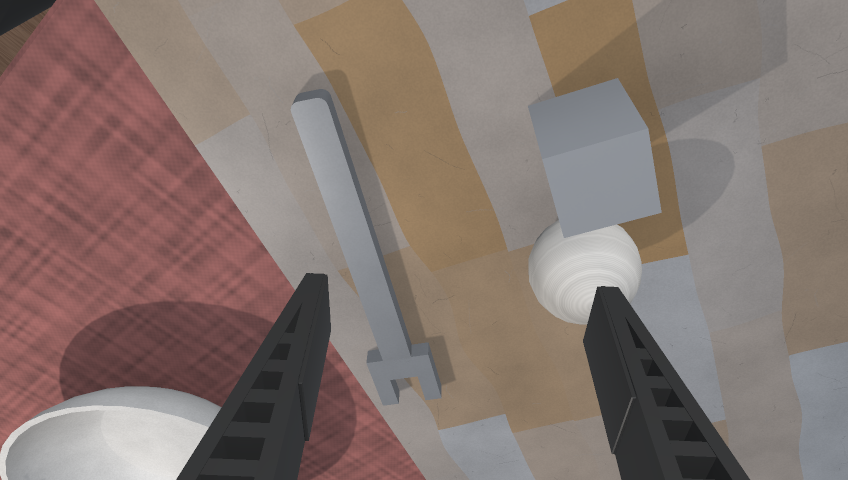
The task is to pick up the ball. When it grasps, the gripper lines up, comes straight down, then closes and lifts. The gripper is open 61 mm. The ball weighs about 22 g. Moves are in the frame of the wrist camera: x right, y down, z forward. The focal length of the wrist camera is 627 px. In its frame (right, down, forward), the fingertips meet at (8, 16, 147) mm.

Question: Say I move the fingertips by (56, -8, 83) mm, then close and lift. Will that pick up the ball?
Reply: Yes.

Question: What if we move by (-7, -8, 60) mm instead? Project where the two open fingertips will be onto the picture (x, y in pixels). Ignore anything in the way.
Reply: (335, 261) and (520, 269)
